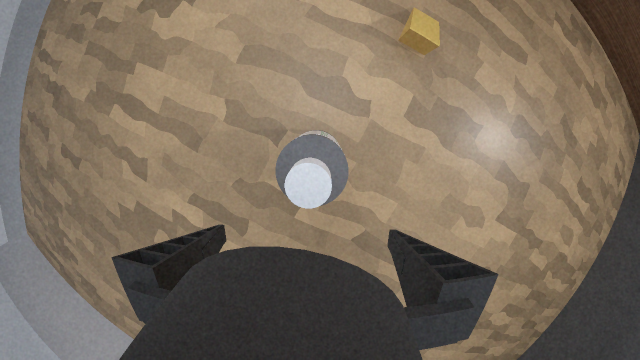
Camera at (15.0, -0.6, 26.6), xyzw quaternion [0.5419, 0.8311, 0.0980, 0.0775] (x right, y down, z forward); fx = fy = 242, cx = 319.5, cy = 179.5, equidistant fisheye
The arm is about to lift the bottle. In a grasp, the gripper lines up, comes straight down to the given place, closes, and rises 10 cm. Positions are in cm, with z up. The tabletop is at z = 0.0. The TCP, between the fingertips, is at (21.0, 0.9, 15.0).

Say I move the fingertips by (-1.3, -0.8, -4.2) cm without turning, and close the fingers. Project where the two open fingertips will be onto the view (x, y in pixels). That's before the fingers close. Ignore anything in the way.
(242, 186) and (372, 189)

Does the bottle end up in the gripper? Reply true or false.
true

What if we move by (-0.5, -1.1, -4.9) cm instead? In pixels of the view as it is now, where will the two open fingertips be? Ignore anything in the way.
(239, 192) and (362, 194)

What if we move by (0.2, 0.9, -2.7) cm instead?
(251, 222) and (388, 225)

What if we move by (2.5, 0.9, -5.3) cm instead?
(252, 233) and (366, 236)
